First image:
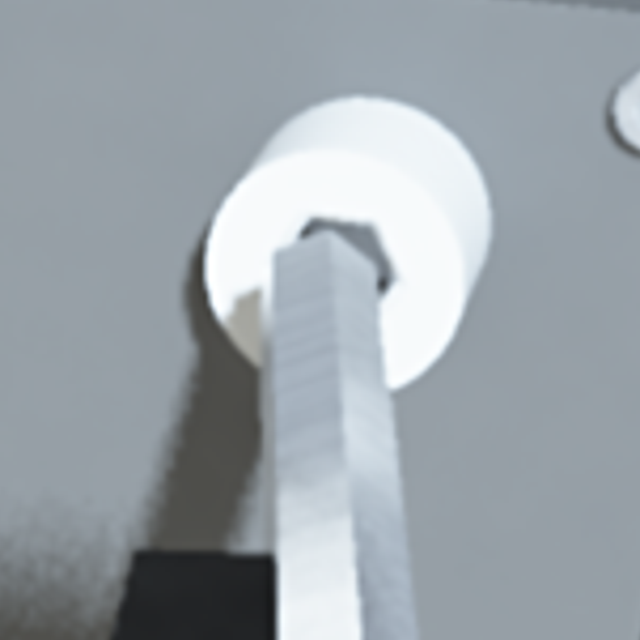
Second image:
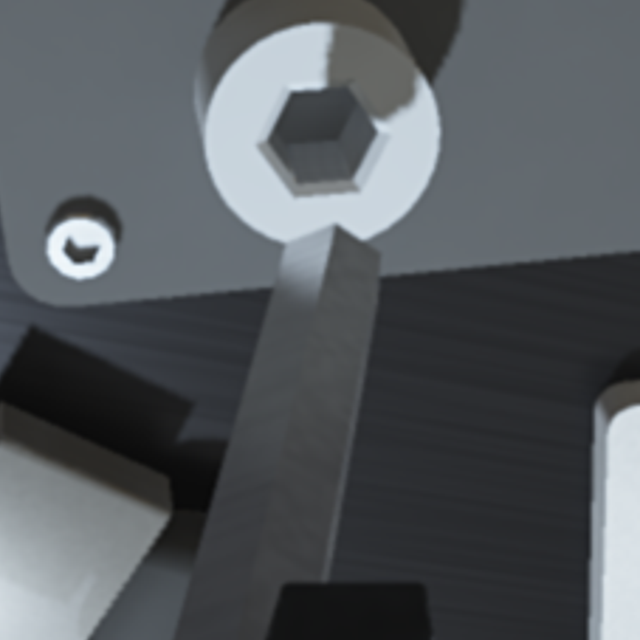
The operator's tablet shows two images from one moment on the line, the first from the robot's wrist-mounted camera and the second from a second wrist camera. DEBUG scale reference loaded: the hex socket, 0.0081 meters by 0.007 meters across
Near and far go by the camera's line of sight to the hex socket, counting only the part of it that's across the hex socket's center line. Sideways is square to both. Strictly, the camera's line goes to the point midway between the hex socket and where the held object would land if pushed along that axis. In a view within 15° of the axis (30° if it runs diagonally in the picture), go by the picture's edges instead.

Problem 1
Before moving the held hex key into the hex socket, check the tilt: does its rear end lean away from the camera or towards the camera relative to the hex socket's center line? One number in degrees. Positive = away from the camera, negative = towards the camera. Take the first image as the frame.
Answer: -7
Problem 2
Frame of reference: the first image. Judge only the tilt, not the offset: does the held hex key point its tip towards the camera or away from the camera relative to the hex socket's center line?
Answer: away
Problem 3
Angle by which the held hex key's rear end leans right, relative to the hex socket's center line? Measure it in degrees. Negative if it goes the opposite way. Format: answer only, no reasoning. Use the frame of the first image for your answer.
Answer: 12
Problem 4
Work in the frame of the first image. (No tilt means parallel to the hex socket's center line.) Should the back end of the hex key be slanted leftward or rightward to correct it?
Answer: It should be slanted leftward.
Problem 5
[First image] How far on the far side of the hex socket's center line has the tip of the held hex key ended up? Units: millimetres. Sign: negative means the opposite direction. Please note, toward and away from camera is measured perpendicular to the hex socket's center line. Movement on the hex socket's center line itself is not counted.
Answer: -5
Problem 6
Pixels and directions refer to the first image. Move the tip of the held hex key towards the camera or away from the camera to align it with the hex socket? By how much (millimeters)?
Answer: 5 mm away
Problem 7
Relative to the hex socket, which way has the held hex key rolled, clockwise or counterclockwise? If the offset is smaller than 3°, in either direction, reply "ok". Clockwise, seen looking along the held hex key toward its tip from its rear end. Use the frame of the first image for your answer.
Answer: counterclockwise
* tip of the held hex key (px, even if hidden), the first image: (317, 284)
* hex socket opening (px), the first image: (333, 277)
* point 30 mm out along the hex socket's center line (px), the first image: (213, 489)
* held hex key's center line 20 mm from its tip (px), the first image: (326, 429)
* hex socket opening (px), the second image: (324, 139)
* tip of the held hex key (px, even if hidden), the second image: (333, 268)
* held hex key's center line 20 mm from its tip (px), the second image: (296, 429)
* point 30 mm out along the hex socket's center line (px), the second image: (396, 329)
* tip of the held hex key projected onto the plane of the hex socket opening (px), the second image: (310, 201)
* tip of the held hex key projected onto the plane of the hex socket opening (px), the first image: (358, 211)
